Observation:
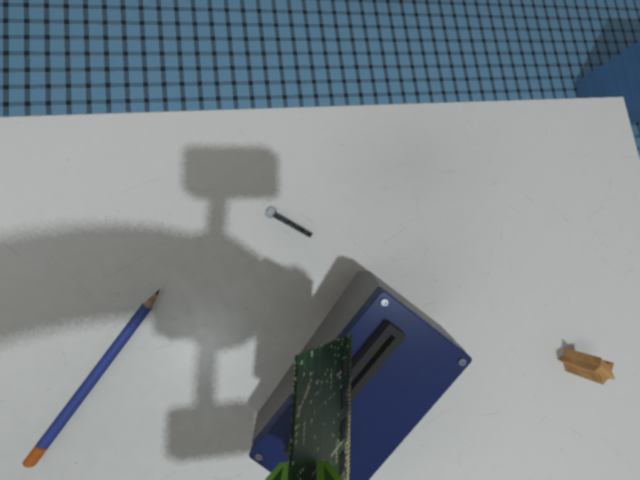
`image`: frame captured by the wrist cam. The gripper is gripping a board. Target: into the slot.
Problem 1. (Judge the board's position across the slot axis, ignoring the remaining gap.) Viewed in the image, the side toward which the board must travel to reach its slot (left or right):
Left
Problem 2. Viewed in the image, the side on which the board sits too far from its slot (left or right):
Right
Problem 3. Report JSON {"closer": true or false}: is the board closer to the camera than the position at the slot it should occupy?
{"closer": false}
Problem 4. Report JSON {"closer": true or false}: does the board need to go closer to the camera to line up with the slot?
{"closer": true}
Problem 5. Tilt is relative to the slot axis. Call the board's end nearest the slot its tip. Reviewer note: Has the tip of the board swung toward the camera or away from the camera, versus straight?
The tip has swung 19° away from the camera.
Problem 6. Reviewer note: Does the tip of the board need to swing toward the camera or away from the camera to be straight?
The tip needs to swing 19° toward the camera.
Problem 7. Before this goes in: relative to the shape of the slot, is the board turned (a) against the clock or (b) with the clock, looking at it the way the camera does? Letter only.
a
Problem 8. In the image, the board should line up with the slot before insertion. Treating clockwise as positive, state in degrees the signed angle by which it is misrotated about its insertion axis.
-39°
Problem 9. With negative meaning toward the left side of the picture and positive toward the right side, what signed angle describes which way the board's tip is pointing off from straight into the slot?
+22°
